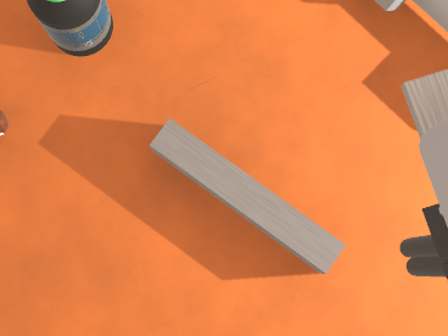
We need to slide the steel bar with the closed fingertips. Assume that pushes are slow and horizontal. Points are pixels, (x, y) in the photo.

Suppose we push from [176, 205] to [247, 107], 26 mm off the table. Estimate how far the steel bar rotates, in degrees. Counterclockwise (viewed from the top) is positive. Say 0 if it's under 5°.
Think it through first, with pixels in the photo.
In the photo, it goes mostly up.
The center of mass is at [245, 196].
The push's line passes left of the center of mass.
Pushing up, left of the center of mass, turns it clockwise.
Answer: -45
